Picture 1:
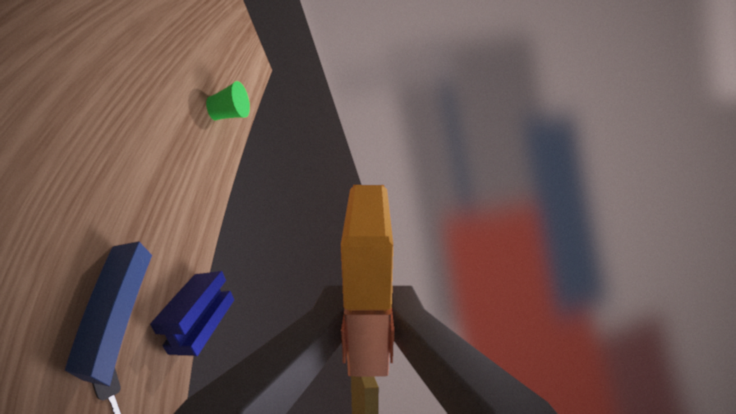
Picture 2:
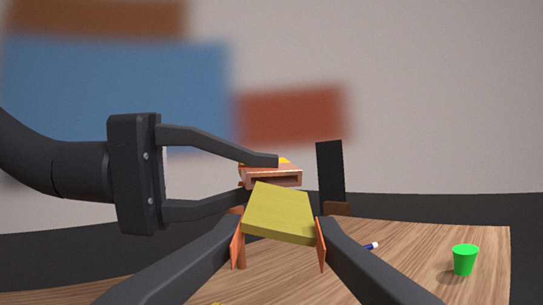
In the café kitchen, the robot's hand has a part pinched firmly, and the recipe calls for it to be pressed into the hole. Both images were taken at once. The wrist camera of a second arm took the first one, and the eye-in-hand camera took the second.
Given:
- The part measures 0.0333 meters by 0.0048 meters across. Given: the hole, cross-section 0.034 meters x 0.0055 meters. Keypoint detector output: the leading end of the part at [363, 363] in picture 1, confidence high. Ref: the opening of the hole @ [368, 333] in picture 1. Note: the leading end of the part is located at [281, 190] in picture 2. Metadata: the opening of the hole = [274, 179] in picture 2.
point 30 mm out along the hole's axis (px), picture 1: [369, 385]
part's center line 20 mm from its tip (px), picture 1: [363, 404]
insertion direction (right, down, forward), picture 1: [-0.01, -0.92, -0.38]
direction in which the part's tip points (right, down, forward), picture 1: [0.00, -0.99, -0.10]
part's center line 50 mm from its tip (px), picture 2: [279, 223]
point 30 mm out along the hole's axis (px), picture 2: [287, 193]
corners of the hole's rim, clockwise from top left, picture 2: [250, 177], [298, 174], [297, 182], [250, 185]
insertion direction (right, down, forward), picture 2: [-0.24, -0.17, 0.96]
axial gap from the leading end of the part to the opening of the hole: 16.1 mm
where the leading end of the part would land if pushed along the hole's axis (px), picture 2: [274, 183]
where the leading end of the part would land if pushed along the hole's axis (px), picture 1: [362, 333]

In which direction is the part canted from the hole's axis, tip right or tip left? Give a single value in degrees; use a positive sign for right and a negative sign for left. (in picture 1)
+1

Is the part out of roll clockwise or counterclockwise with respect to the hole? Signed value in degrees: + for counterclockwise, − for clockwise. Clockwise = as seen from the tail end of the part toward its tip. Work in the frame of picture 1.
-12

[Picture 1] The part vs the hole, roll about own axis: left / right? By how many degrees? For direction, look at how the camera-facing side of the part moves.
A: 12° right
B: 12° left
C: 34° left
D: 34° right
A

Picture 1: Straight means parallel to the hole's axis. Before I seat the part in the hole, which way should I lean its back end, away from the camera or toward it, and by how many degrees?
Away from the camera, by 17 degrees.

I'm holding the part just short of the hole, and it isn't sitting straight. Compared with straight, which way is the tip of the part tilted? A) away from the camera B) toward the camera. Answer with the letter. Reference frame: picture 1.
A

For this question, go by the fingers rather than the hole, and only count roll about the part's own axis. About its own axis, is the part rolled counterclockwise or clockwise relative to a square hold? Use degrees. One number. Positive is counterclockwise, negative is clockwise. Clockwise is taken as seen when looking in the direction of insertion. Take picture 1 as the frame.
-12

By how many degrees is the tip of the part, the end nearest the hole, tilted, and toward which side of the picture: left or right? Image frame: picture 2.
17° to the right
